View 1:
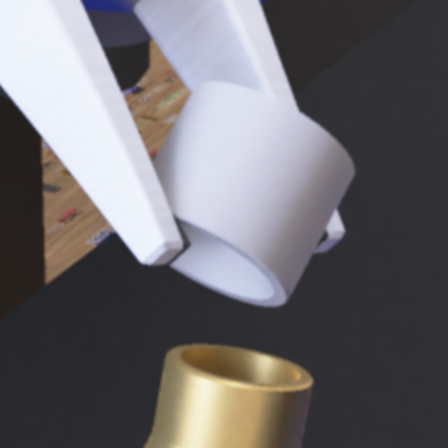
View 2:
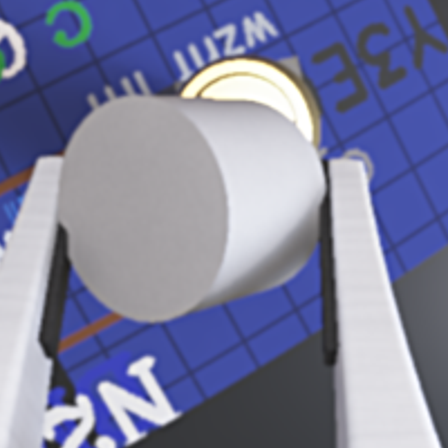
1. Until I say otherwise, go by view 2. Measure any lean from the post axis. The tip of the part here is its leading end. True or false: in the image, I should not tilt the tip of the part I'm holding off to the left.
False

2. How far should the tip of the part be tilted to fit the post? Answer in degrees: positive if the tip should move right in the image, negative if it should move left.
-32.8°

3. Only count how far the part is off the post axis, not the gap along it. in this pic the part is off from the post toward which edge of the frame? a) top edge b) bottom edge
b

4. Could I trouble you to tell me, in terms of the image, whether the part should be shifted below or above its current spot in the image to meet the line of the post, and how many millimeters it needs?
Above, 9.9 mm

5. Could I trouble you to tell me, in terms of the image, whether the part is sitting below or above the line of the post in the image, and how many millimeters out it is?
Below, 9.9 mm

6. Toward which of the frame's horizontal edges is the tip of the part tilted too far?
Toward the top edge

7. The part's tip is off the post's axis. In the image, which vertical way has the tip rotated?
Up

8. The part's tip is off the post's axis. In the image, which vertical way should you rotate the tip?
Down
